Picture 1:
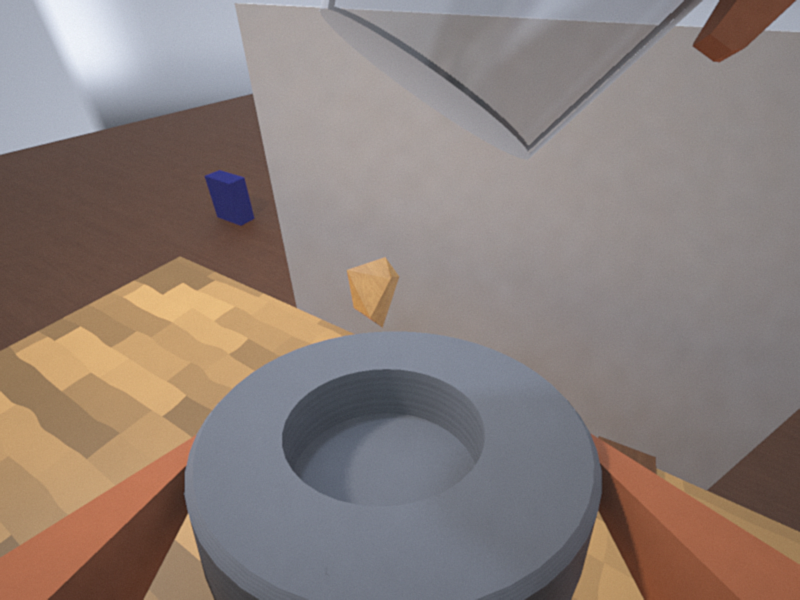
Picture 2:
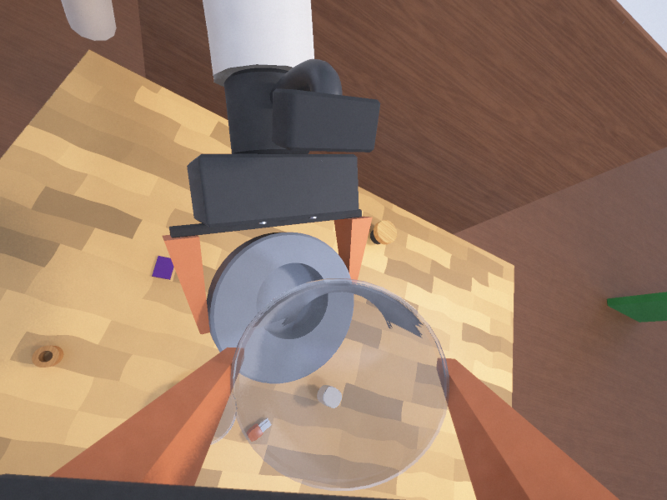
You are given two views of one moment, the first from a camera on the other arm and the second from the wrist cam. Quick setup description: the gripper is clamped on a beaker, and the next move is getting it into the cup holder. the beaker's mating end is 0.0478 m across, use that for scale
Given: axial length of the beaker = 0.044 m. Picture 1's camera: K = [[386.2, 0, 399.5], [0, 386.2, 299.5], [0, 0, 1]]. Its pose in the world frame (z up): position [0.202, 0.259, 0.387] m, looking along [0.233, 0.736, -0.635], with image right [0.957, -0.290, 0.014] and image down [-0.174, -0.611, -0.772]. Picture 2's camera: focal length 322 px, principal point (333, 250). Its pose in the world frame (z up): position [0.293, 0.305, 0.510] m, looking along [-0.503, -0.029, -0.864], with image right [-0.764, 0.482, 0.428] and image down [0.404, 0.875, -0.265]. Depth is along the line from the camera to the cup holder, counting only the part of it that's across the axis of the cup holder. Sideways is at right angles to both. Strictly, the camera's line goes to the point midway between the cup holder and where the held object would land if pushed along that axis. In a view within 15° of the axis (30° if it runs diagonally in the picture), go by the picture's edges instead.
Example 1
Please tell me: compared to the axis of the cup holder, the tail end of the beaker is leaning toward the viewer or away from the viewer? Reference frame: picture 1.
Toward
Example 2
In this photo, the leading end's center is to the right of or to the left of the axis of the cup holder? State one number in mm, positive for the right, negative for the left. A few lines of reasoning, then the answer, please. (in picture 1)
Leading end at (429, 92), cup holder at (384, 421)
Gap along the axis ≈ 78.8 mm
Pushed straight in, it lands at (419, 417)
Its miss has a component of 35.4 px to the right
Scale that way ≈ 3.69 px/mm
Offset = 35.4 / 3.69 = 9.6 mm
So: 9.6
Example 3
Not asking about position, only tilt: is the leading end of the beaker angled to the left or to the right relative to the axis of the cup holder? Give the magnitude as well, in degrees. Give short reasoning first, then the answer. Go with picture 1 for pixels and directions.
Leading end at (429, 92)
10 mm back along its center line: (458, 41)
If it were straight, that would be at (431, 33)
The difference has a component of 27.3 px to the right
At about 5.27 px/mm, that's 27.3 / 5.27 = 5.2 mm
Its tail end leans asin(5.2 / 10) = 31° that way, so its leading end points to the left
So: 31 degrees left
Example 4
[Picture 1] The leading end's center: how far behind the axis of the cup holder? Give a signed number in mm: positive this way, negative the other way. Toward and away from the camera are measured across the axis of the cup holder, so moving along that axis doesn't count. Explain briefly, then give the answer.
Picture 1: leading end at (429, 92), cup holder at (384, 421)
Picture 2: leading end at (340, 339), cup holder at (294, 301)
Let g be the gap along the axis, d the offset away from picture 1's camera, and s the offset to the right in picture 1
s ≈ 9.6 mm
In picture 1 it looks 62.3 mm out along the axis: 0.78 g + 0.62 d - 0.04 s = 62.3
In picture 2 it looks 6.8 mm across the axis (down is positive): 0.82 d + 0.57 s = 6.8
Solving: g = 79.1 mm, d = 1.6 mm
So: 1.6
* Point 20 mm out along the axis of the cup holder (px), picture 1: (383, 356)
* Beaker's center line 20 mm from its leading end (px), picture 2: (339, 357)
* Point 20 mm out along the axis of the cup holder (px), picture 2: (306, 306)
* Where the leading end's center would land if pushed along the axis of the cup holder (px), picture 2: (281, 306)
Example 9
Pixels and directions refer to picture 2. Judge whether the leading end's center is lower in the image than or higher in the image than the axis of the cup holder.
Lower
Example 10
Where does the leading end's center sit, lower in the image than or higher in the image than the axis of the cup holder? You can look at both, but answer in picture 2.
Lower
